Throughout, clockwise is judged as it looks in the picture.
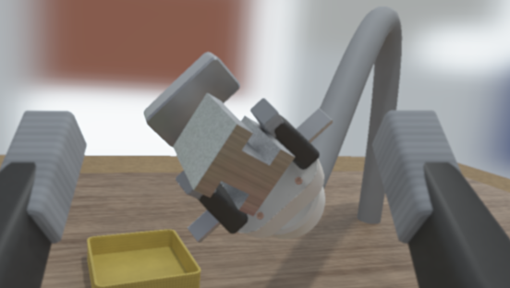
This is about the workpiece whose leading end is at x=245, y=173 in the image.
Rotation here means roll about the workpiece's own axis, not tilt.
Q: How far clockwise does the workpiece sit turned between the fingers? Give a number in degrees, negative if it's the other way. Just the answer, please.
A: -16.0

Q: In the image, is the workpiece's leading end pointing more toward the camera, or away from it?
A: Toward
